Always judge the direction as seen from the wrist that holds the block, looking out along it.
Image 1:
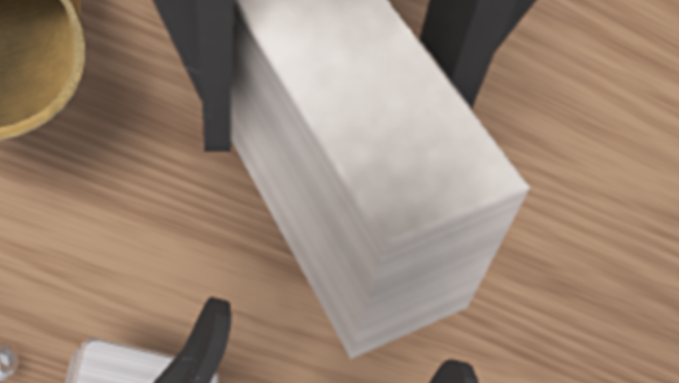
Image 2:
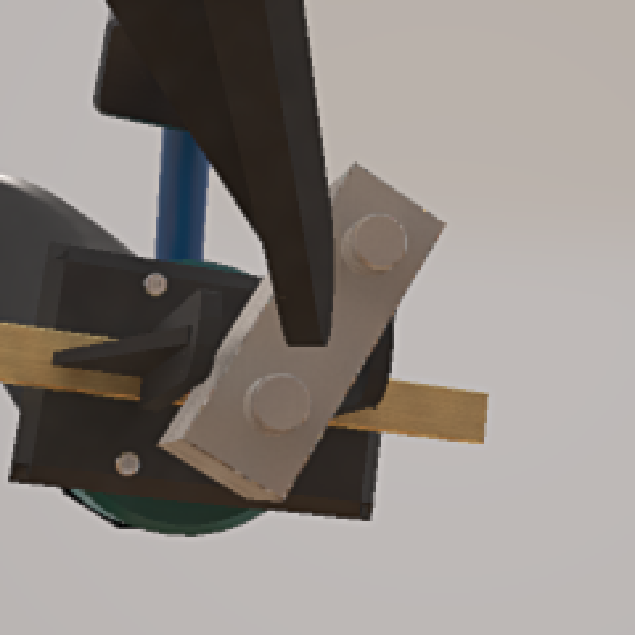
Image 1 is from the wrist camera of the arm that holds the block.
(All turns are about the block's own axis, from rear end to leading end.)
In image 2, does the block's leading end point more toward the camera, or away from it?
Toward
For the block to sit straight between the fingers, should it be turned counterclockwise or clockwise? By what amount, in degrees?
Clockwise, 24.1°
